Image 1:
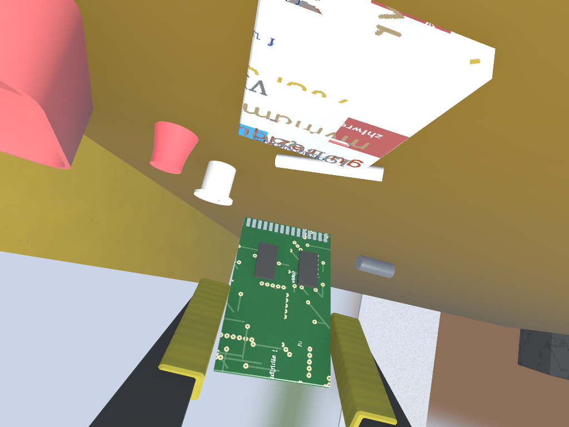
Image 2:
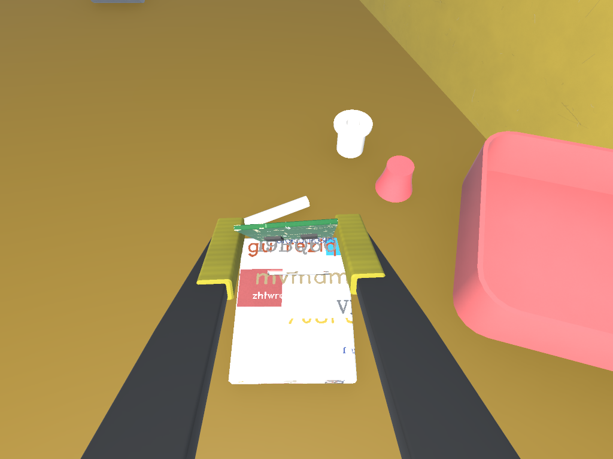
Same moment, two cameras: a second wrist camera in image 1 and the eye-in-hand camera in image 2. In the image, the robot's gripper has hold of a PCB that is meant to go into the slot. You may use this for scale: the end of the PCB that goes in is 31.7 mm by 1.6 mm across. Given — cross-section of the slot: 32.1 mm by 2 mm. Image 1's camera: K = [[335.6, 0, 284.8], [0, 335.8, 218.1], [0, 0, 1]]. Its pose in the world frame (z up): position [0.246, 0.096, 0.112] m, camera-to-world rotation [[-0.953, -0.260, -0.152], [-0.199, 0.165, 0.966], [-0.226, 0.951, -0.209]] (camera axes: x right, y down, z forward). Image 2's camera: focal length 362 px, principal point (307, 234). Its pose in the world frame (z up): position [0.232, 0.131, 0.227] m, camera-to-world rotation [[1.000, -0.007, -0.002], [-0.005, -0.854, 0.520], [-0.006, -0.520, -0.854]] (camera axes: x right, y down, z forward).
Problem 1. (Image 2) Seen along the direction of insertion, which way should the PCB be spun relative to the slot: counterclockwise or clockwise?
It should be spun clockwise.
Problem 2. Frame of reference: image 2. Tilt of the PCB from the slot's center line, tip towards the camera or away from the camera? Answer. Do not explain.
Away
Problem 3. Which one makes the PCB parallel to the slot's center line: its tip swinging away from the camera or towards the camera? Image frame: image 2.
Towards
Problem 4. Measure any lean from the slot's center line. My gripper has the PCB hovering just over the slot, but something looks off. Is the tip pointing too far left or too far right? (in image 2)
Too far right.
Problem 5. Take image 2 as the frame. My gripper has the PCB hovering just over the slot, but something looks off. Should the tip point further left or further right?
Further left.
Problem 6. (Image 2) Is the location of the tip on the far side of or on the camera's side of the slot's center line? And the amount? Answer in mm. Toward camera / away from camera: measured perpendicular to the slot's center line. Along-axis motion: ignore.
1.0 mm to the camera's side
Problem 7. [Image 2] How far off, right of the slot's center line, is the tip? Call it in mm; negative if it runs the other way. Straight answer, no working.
0.0
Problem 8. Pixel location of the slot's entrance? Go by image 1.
(309, 133)
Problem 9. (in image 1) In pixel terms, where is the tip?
(287, 226)
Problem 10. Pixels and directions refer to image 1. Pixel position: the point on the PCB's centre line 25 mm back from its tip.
(281, 290)
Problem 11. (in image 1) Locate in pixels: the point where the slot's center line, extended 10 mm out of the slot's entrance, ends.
(304, 156)
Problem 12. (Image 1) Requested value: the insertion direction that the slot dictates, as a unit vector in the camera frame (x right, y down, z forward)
[0.23, -0.95, 0.21]
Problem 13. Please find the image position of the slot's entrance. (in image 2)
(298, 272)
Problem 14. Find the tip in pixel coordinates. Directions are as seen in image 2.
(296, 237)
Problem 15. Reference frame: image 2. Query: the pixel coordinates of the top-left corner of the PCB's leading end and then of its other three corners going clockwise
(260, 238), (332, 233), (332, 237), (260, 241)
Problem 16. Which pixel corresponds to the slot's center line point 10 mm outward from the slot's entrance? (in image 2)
(298, 263)
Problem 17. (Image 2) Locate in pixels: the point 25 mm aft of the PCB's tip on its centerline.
(292, 232)
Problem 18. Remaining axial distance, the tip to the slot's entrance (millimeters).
37.8 mm
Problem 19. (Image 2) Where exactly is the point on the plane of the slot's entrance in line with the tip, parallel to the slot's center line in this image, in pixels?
(298, 274)
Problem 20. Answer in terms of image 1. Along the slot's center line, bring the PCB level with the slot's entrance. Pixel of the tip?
(310, 131)
